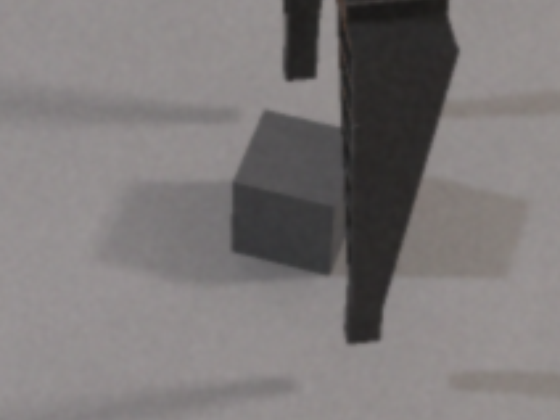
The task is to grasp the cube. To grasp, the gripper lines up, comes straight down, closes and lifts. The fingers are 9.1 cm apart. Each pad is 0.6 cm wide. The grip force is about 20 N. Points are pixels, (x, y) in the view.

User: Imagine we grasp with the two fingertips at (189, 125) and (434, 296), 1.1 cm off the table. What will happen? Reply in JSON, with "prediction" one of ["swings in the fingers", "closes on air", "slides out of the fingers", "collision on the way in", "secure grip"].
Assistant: {"prediction": "secure grip"}
